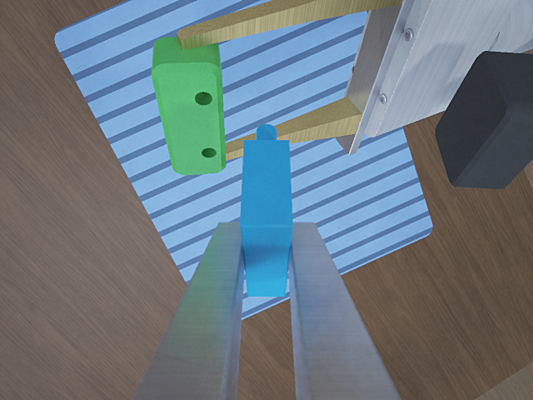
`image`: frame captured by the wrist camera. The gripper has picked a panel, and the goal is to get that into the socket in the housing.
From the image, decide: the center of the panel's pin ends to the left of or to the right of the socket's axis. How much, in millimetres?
Right, 19 mm
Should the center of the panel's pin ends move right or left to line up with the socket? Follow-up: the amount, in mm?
Left, 19 mm
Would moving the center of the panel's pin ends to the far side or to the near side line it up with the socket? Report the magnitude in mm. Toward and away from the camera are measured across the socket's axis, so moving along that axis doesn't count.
Far side, 11 mm
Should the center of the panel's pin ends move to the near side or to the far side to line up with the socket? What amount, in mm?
Far side, 11 mm
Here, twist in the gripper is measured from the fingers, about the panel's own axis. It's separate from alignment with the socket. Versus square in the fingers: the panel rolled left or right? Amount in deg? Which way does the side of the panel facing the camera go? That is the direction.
0 degrees
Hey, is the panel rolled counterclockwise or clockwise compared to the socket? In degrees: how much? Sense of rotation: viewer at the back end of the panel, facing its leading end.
Counterclockwise, 3 degrees
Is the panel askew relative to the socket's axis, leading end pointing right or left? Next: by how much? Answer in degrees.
Right, 7 degrees
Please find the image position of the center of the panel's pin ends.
(266, 161)
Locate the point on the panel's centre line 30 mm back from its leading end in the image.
(266, 247)
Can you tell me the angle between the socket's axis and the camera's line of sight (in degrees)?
45 degrees
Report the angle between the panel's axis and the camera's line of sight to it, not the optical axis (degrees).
50 degrees
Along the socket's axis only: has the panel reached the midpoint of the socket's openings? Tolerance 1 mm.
No
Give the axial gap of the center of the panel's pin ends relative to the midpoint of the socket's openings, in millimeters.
28 mm
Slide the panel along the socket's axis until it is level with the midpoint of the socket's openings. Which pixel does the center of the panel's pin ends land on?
(256, 101)
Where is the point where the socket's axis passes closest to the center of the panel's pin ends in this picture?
(209, 188)
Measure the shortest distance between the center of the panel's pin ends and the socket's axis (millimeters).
22 mm
